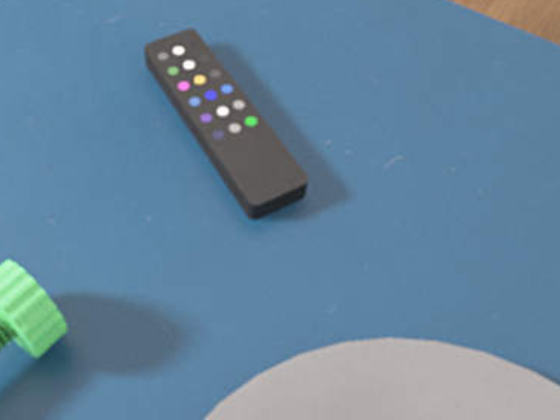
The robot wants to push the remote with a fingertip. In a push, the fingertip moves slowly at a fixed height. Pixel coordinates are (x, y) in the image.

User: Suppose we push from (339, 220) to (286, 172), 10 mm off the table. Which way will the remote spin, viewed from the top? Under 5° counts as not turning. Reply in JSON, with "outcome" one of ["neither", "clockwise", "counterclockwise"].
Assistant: {"outcome": "neither"}
